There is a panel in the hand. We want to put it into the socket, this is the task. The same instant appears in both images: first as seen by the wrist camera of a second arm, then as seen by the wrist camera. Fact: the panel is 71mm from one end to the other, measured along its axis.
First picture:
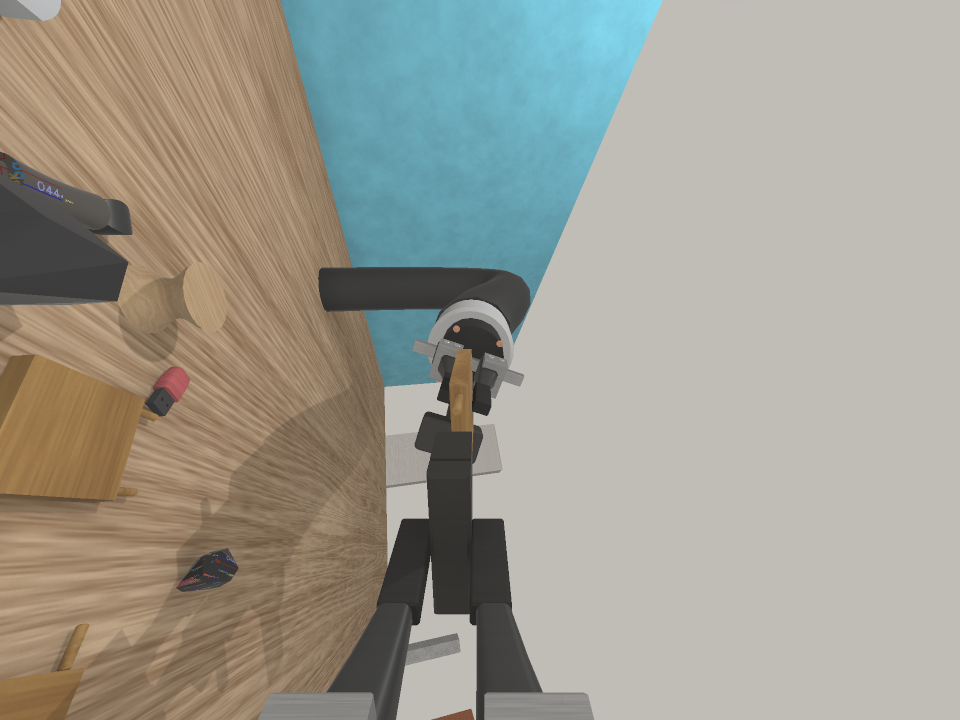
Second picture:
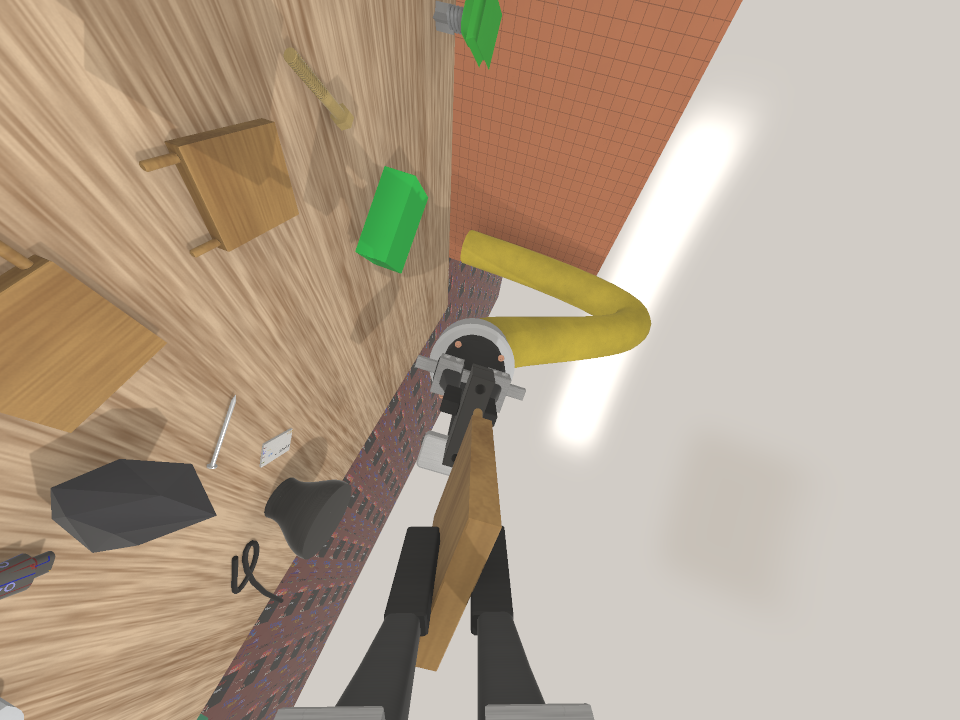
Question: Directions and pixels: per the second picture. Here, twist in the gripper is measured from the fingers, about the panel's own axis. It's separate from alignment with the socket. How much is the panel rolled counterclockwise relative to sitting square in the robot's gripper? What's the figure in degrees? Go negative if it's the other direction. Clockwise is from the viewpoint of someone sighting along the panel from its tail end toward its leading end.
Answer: -20

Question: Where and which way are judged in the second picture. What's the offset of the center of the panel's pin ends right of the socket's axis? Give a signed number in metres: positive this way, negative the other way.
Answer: -0.001

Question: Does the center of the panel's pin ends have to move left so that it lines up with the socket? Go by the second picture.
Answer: no

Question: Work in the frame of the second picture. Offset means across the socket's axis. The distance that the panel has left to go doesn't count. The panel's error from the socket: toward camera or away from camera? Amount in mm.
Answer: Away from camera, 4 mm.

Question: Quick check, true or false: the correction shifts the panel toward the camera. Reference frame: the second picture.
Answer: True

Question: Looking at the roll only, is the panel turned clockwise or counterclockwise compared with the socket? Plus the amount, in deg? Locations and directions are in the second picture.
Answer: clockwise, 1°

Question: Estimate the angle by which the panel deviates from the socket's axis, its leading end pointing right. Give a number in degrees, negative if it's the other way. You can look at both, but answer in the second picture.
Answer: 0

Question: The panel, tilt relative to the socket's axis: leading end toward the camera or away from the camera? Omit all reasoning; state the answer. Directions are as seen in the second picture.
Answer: toward

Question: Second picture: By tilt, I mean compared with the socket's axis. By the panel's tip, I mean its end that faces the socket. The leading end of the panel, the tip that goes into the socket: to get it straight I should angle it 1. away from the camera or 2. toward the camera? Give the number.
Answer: 1

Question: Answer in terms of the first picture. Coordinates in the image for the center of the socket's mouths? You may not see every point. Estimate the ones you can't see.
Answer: [455, 495]

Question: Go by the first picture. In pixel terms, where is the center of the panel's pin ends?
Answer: [458, 456]

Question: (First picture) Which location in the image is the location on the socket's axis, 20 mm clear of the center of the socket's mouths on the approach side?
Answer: [459, 462]

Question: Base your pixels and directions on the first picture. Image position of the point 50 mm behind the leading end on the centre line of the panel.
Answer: [464, 402]

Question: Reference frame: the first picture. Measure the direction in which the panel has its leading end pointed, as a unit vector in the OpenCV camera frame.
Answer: [-0.01, 0.32, -0.95]

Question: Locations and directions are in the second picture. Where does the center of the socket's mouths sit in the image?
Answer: [467, 424]

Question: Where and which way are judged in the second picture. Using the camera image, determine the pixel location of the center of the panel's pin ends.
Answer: [463, 450]

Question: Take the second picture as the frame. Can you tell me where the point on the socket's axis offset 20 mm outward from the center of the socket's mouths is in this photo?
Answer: [466, 444]

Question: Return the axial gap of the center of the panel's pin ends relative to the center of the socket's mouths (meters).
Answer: 0.019 m

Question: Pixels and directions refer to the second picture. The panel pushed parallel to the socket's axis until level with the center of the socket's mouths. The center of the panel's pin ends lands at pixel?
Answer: [464, 431]

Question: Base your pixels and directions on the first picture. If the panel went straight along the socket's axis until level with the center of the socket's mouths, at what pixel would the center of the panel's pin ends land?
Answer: [454, 486]
